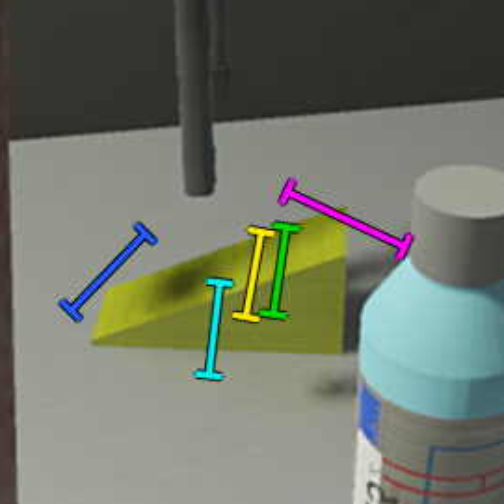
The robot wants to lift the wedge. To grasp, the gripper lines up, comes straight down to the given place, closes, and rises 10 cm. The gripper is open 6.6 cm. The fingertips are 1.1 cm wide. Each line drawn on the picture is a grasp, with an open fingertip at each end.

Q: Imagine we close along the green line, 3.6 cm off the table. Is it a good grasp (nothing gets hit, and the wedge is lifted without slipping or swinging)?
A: Yes.
